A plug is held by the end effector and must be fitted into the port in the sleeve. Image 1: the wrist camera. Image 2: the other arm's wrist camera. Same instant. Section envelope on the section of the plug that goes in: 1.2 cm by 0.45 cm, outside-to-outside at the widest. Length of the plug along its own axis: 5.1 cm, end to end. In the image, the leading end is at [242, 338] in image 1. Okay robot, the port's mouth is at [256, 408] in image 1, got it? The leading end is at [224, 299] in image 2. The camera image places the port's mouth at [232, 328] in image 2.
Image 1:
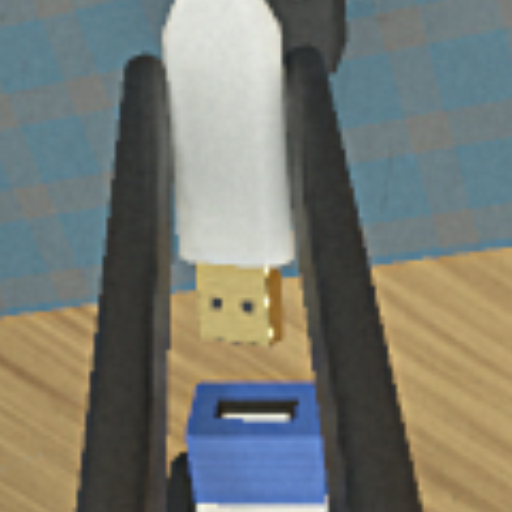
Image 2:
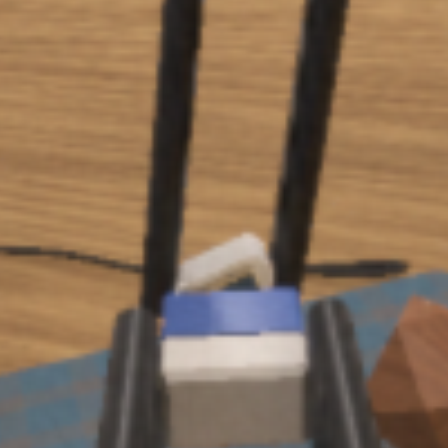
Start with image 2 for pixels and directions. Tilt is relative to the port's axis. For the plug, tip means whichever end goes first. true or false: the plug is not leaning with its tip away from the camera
true
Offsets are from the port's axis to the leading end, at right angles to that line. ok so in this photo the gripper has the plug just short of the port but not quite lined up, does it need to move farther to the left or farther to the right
farther to the right
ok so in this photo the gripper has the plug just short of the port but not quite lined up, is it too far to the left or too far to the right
too far to the left
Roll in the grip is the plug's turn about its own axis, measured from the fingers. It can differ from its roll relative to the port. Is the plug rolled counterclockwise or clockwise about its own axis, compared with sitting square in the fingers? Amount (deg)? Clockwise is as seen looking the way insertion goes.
31° clockwise
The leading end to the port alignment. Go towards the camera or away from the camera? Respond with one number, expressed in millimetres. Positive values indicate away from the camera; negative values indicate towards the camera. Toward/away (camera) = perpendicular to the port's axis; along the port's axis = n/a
-1
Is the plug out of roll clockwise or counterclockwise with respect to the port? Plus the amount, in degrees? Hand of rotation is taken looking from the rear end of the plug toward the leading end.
22° clockwise
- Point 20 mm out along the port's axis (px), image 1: [243, 296]
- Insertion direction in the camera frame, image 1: [0.10, 0.90, 0.42]
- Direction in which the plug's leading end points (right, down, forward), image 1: [0.07, 0.99, 0.13]
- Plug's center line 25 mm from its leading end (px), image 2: [222, 279]
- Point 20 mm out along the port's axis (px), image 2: [230, 273]
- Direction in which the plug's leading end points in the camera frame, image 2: [0.02, 0.20, -0.98]
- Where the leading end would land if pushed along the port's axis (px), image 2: [225, 335]
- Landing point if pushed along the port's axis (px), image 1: [249, 404]
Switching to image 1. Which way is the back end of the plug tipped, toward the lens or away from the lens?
Away from the lens
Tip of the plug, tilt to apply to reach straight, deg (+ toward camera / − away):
-17°
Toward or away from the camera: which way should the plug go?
Toward the camera
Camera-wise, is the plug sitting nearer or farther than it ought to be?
farther
